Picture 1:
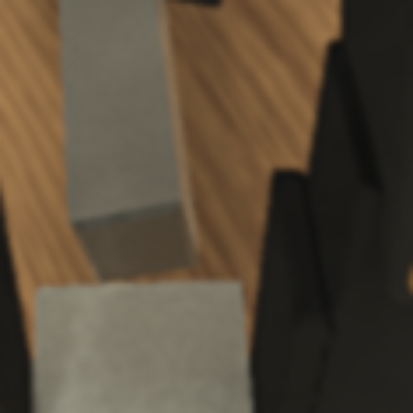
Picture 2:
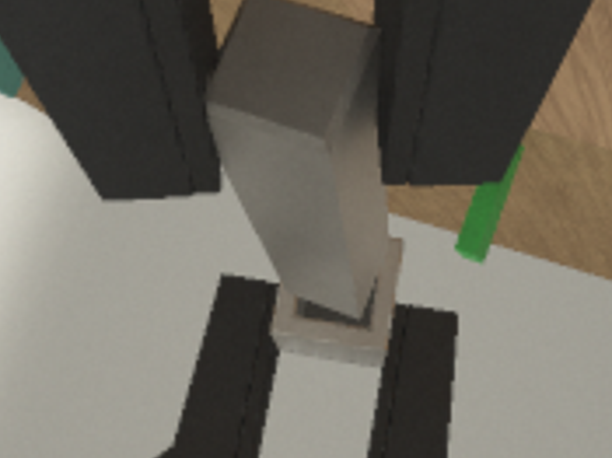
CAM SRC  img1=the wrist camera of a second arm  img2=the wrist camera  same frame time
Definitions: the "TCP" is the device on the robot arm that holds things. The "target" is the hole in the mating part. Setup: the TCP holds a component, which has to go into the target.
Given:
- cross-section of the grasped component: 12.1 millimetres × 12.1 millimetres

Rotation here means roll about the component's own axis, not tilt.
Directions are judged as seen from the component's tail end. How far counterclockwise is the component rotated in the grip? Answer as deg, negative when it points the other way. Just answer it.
-24
